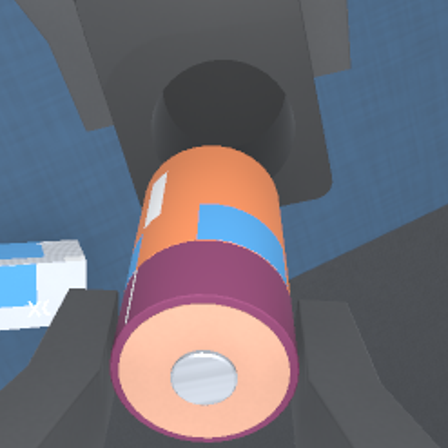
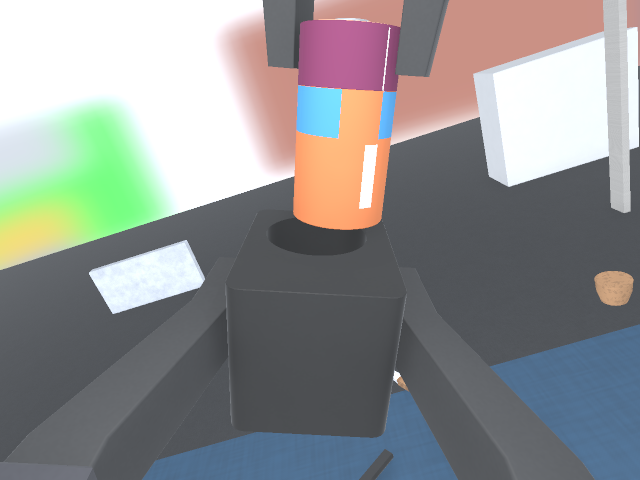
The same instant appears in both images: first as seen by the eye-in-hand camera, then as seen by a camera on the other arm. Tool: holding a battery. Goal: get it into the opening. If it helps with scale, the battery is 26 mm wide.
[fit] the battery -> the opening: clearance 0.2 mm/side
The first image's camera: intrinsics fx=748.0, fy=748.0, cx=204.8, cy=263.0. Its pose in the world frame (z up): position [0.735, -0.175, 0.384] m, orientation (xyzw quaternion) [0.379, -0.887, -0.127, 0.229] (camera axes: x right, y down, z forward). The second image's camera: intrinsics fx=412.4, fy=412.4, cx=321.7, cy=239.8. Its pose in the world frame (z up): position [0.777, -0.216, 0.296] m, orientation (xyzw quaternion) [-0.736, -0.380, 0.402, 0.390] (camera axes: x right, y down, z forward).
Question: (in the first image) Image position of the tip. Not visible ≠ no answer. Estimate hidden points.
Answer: (211, 207)

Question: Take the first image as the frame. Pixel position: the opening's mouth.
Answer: (222, 131)

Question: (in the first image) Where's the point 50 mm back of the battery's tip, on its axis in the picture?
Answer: (204, 374)

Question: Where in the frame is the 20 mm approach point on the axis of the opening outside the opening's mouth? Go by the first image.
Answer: (221, 174)

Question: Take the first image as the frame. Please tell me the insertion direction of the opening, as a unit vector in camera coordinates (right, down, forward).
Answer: [0.03, -0.50, 0.87]

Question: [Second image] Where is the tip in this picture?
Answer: (337, 215)

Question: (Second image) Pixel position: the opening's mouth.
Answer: (316, 234)

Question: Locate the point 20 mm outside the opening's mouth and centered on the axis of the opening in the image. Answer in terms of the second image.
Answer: (320, 158)

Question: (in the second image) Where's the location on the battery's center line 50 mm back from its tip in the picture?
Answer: (351, 26)

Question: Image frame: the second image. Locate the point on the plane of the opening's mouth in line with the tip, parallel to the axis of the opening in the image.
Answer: (336, 216)

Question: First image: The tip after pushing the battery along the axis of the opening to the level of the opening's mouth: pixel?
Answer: (211, 206)

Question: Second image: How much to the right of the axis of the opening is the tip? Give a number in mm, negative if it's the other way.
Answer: 5

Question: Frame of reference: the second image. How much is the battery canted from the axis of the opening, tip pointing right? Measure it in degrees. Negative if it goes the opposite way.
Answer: 0

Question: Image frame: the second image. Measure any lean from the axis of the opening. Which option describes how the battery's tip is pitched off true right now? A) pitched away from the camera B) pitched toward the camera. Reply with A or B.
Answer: B

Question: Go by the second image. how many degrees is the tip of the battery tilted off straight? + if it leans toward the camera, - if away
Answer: +2°

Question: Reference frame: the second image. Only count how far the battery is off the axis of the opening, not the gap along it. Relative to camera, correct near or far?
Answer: Near

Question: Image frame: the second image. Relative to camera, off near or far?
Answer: Far

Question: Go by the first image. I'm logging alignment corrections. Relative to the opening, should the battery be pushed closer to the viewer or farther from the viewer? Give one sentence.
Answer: It should be pushed closer to the viewer.

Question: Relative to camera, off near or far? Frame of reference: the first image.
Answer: Far
